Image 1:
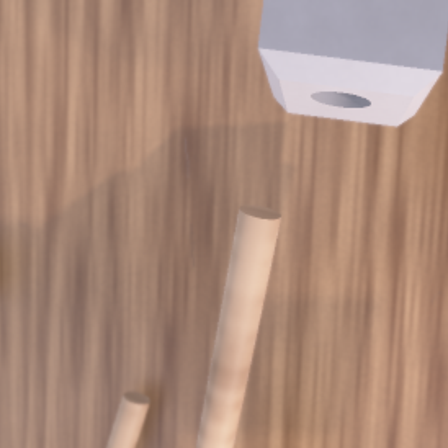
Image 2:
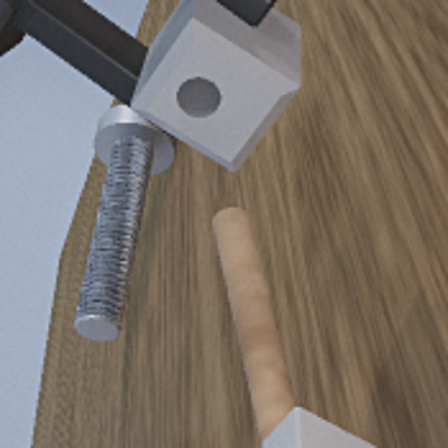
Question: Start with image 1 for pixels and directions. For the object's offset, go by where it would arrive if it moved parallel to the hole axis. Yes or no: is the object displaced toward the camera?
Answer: No
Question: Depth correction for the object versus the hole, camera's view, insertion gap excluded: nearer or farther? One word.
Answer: nearer
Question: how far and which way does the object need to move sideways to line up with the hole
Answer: 7.9 mm right
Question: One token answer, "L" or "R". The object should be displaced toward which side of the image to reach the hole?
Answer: R
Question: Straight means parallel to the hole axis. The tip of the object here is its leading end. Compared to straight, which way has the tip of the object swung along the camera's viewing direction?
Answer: Toward the camera
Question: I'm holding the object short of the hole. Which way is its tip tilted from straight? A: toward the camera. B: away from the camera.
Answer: A
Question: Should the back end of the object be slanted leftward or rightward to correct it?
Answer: It should be slanted rightward.
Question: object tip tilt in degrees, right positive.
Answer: 5
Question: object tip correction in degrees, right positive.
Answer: -5
